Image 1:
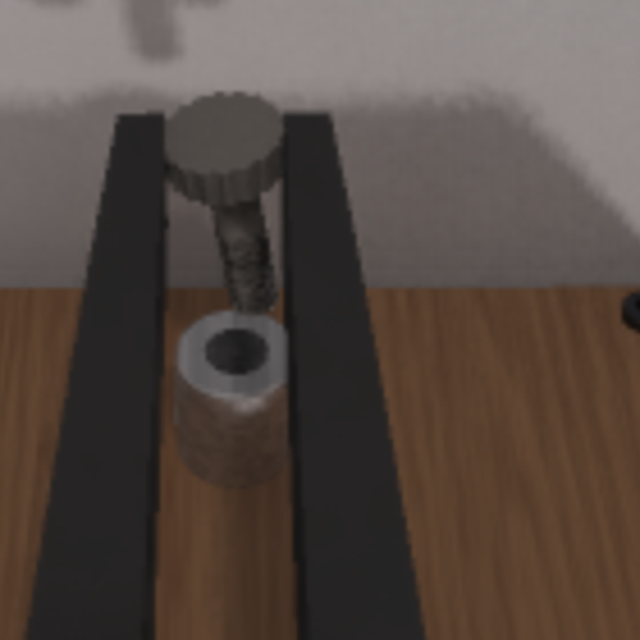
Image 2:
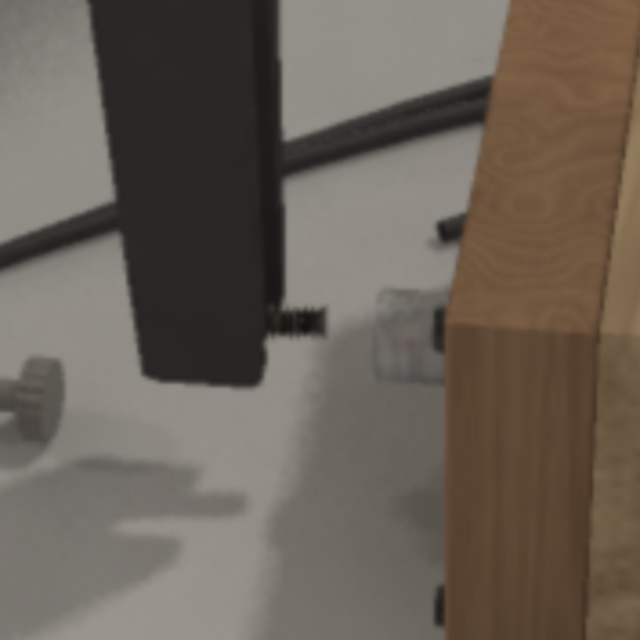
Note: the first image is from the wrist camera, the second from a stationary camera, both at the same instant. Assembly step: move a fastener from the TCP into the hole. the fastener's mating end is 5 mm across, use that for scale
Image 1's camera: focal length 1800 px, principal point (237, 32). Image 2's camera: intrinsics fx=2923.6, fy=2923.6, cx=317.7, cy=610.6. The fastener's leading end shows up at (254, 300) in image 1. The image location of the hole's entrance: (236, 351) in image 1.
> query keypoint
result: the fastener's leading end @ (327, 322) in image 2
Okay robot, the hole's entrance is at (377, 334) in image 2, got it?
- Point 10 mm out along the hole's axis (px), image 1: (236, 279)
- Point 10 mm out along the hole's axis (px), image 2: (304, 328)
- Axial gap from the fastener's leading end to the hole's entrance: 7.1 mm
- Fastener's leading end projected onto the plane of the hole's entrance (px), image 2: (379, 326)
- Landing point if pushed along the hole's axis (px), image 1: (254, 350)

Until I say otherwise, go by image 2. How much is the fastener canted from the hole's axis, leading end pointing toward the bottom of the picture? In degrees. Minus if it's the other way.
-4.9

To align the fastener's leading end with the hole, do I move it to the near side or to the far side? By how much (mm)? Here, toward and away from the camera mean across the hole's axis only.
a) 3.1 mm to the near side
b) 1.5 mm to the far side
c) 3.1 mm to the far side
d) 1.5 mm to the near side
d

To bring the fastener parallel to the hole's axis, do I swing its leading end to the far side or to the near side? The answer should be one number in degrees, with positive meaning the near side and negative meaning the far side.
6.9

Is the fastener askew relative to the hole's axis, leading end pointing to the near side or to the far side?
Far side

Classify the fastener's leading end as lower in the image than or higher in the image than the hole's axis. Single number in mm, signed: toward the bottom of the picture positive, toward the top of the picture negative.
-1.1
